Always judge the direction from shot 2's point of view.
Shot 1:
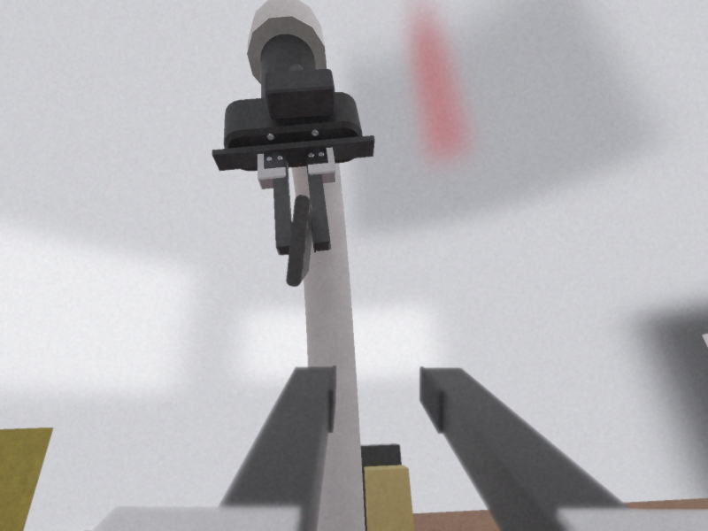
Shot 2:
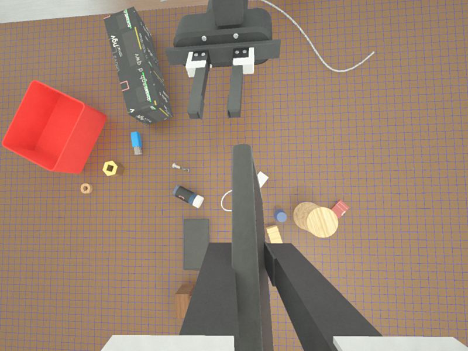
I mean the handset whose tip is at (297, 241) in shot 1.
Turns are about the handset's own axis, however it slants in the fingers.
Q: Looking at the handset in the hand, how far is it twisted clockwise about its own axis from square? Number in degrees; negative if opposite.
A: -13
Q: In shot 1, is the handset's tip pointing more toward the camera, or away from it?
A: Toward
